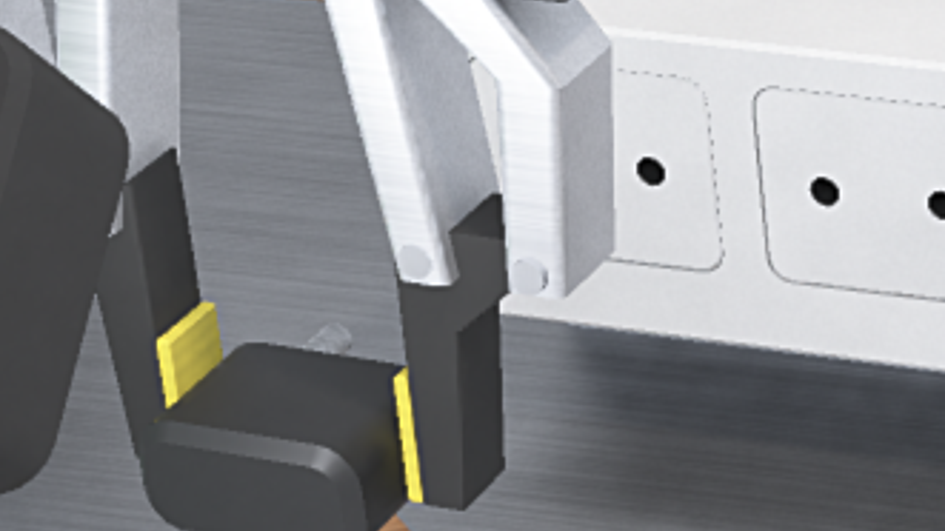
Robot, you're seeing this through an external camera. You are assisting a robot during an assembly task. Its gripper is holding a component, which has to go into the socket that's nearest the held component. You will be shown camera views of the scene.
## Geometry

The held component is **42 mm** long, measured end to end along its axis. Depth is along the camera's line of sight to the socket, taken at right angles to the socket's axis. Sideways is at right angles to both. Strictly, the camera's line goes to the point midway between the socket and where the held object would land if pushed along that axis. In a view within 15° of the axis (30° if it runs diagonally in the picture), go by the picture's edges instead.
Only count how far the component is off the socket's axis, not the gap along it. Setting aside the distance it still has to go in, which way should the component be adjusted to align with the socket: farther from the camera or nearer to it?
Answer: Farther
